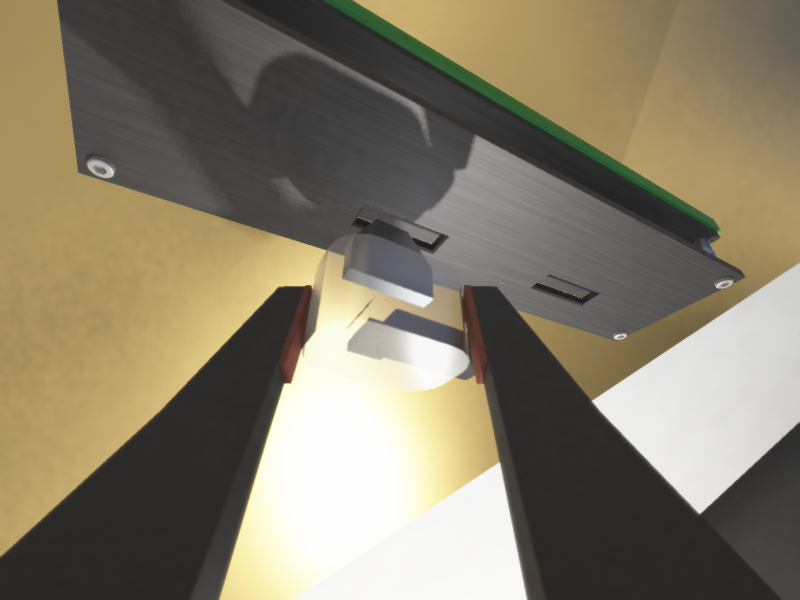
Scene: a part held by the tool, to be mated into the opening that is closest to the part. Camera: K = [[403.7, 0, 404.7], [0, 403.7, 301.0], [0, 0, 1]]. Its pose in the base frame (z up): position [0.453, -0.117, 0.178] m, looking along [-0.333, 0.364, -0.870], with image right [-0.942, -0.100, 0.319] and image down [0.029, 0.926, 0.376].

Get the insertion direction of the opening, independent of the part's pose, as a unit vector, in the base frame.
[-0.17, -0.56, -0.81]

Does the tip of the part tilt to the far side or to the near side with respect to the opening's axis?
far side

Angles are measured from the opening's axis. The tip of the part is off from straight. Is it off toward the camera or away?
away

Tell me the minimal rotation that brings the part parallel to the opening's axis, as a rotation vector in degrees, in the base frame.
[-2, -2, 2]

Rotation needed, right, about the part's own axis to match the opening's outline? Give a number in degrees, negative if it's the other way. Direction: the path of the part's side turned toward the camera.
-1.5

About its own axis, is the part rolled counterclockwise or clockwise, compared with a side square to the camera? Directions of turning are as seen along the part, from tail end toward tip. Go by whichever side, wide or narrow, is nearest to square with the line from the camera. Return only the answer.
clockwise

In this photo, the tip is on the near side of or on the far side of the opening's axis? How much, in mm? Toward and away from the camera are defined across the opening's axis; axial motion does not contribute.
4.7 mm to the near side

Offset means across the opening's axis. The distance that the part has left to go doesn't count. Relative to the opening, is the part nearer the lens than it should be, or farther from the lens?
Nearer

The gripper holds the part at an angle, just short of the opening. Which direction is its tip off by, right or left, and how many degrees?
Right, 2.1 degrees

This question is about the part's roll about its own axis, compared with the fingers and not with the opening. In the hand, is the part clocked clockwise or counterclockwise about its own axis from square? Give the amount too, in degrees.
30.8° clockwise

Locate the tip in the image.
(391, 227)

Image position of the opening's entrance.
(401, 230)

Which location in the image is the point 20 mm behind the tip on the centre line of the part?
(389, 279)

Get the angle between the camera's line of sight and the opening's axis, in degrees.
46.4

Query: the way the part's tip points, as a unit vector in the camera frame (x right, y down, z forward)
[0.00, -0.81, 0.59]

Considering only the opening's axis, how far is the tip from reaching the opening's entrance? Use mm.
3.0 mm

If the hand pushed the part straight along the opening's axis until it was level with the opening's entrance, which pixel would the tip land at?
(390, 220)
